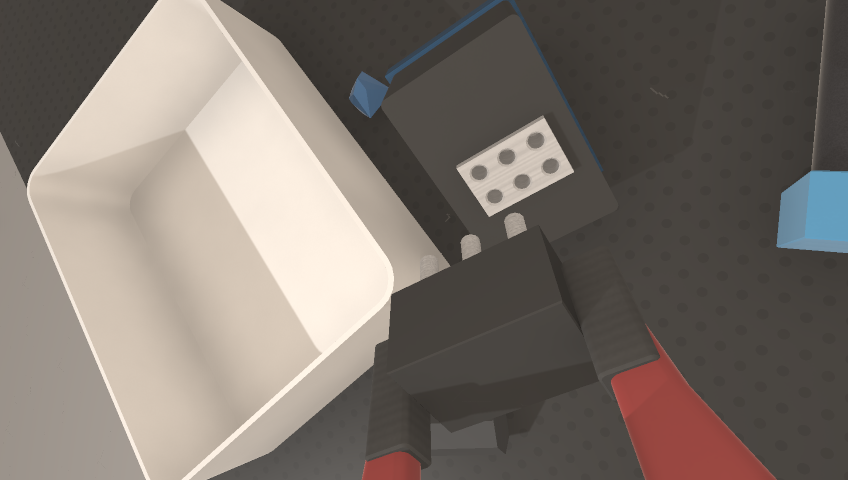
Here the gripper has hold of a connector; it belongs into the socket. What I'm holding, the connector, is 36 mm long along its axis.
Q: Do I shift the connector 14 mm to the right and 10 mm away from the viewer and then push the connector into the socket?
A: No. Swing the connector's rear end 3 degrees to the left and 7 degrees toward the viewer, pivoting on its leading end. Then make that move, and push it straight in.
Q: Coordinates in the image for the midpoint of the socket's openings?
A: [515, 170]
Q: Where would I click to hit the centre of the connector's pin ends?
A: [481, 257]
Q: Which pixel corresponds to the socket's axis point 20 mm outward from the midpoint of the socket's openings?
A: [520, 194]
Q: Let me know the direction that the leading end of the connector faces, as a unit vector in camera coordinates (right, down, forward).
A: [-0.01, -0.61, 0.79]
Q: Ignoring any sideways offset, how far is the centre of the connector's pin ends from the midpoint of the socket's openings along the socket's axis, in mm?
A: 71 mm
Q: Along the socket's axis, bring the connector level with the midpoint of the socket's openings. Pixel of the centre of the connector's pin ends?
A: [475, 152]
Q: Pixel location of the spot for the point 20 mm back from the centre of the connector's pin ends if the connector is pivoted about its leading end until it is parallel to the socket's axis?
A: [485, 308]
